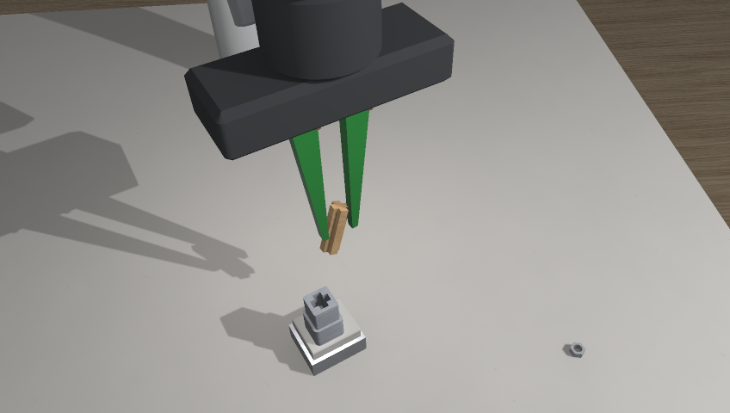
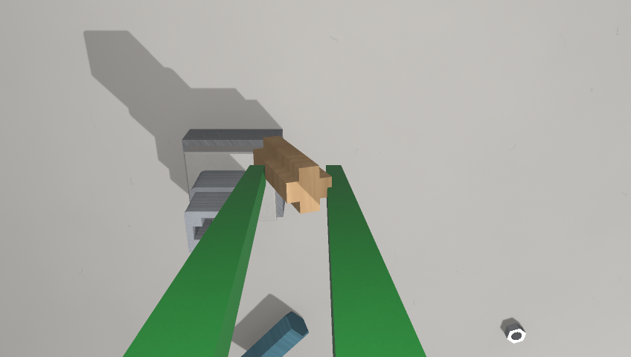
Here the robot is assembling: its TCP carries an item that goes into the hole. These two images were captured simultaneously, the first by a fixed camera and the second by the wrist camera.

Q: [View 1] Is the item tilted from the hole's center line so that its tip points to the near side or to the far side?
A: Near side
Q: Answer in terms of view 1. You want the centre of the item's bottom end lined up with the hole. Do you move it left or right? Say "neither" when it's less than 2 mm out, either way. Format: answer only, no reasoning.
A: Left
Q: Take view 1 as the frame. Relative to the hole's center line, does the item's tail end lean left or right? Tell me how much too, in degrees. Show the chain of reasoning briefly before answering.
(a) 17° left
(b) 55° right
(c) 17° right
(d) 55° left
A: Tip at (329, 249)
30 mm back along its center line: (337, 215)
If it were straight, that would be at (326, 221)
The difference has a component of 12.4 px right
At about 1.41 px/mm, that's 12.4 / 1.41 = 8.8 mm
Its tail end leans asin(8.8 / 30) = 17° that way, so its tip points left
Answer: c
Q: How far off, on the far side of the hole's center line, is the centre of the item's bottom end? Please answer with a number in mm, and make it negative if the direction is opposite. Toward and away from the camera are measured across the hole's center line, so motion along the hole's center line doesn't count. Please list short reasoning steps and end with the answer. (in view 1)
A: View 1: tip at (329, 249), hole at (320, 300)
View 2: tip at (272, 155), hole at (210, 233)
Let g be the gap along the axis, d the offset away from view 1's camera, and s the offset to the right in view 1
s ≈ 10.9 mm
In view 1 it looks 36.2 mm out along the axis: 0.59 g + 0.81 d - 0.02 s = 36.2
In view 2 it looks -32.2 mm out along the axis: 0.55 g - 0.84 d - 0.02 s = -32.2
Solving: g = 5.0 mm, d = 41.3 mm
Answer: 41.3
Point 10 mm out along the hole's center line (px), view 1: (319, 292)
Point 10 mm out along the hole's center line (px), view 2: (205, 247)
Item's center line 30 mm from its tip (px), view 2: (300, 181)
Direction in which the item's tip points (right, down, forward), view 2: [-0.36, -0.30, 0.88]
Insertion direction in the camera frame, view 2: [0.00, -0.42, 0.91]
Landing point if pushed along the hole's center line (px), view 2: (273, 150)
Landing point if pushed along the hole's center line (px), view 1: (329, 253)
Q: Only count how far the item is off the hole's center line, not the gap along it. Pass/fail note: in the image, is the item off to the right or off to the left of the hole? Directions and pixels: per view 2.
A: Off to the right
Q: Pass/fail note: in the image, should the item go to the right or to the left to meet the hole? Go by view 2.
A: To the left
